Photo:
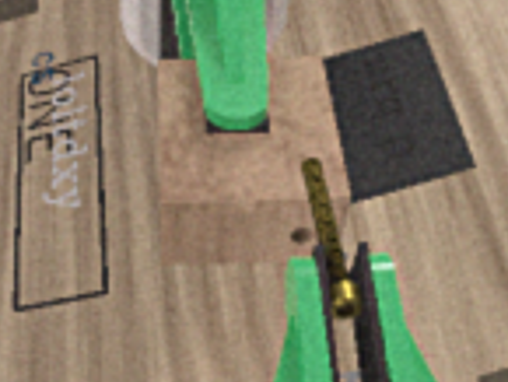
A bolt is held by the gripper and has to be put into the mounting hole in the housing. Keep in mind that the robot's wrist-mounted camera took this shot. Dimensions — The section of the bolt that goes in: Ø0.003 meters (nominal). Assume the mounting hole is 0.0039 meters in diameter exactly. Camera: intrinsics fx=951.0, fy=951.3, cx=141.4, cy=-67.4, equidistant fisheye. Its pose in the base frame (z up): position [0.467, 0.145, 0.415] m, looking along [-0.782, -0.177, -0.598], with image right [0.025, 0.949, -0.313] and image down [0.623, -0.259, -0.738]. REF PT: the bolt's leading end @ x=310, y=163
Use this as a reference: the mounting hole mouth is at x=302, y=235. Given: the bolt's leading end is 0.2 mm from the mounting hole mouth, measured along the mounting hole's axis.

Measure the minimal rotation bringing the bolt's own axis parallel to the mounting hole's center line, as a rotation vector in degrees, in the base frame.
[0, 3, -3]
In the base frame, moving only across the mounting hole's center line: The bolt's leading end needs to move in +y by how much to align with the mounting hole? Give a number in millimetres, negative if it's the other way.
-5
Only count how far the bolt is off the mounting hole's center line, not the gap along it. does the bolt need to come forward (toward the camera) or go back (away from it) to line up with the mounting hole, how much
back, 17 mm
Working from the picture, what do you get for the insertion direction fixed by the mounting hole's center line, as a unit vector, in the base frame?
[-1.00, 0.00, -0.08]
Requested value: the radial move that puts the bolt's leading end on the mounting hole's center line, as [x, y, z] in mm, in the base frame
[1.3, -4.5, -16.4]
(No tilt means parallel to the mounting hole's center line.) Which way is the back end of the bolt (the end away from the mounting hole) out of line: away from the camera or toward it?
Toward it
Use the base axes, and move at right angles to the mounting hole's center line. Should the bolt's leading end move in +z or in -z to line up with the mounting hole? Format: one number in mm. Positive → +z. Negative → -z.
-16
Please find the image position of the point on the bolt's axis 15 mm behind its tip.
x=330, y=243
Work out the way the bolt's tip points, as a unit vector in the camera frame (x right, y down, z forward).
[-0.04, -0.51, 0.86]
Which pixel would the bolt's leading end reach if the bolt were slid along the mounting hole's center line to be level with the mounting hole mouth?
x=310, y=162
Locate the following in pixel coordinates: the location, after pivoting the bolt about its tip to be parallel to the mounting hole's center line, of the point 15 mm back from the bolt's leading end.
x=324, y=248
